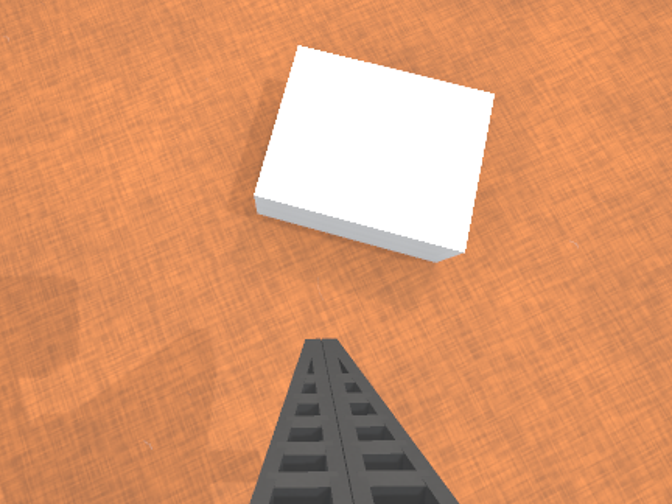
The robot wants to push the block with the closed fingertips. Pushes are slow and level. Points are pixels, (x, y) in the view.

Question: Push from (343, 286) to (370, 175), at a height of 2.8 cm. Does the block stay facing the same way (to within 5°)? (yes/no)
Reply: yes
